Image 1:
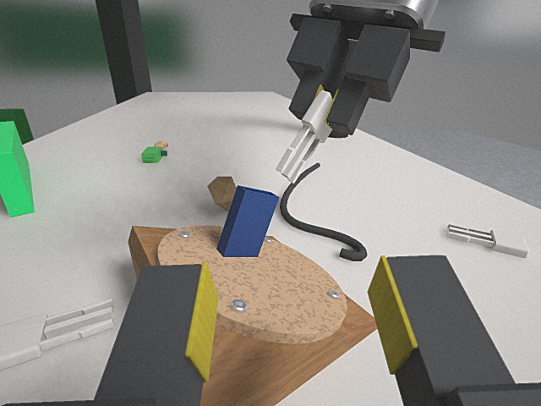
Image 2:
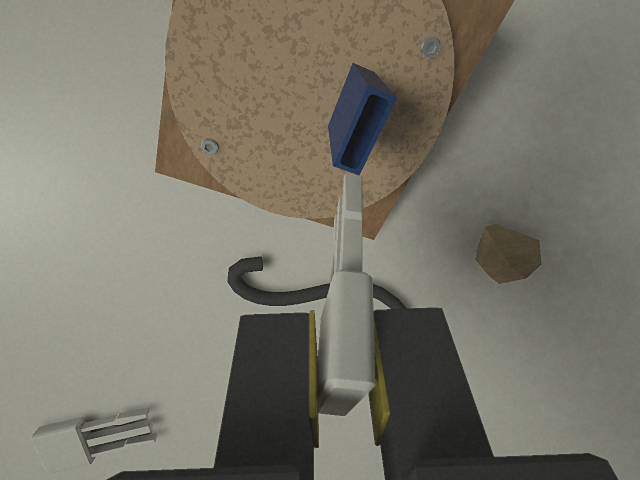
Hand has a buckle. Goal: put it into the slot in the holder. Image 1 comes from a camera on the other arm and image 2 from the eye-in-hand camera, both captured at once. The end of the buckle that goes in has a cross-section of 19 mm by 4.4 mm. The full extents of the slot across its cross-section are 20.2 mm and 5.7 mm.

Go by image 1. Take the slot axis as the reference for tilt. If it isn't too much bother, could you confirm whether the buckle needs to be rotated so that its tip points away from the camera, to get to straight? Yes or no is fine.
Yes
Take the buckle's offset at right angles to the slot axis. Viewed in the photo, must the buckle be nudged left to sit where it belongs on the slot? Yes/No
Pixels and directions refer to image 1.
Yes
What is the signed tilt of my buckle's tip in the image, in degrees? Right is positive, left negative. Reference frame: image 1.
-13°
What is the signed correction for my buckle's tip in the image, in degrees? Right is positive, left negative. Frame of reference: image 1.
13°
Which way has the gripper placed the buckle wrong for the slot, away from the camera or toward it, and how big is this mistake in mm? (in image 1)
Away from the camera, 9.6 mm.
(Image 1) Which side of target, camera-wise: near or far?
Far.
